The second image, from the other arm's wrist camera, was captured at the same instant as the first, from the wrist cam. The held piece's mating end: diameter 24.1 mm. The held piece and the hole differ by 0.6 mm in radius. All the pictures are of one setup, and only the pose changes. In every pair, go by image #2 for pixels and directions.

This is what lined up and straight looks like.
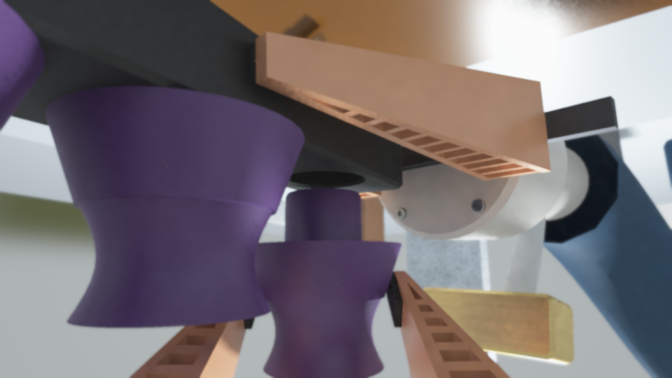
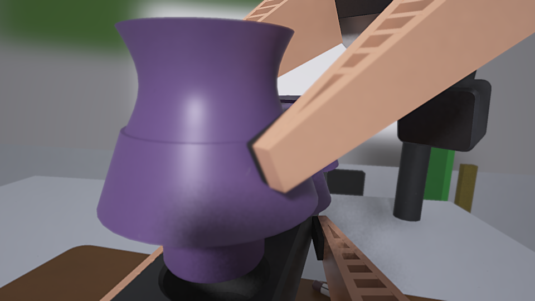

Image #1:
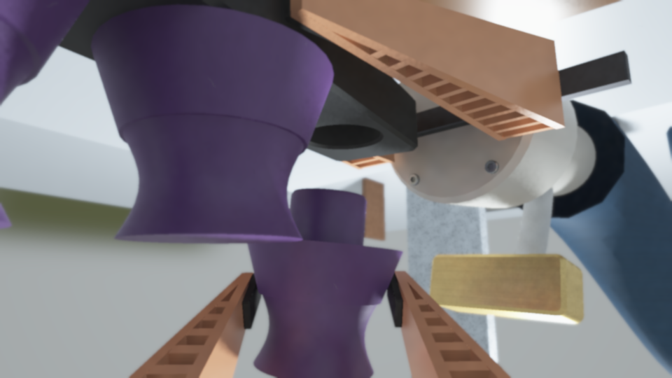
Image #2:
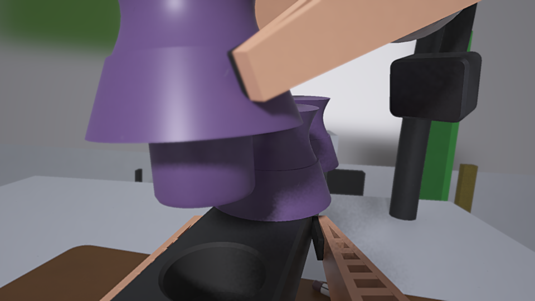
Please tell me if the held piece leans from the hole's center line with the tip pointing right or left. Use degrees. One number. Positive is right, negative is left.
+3
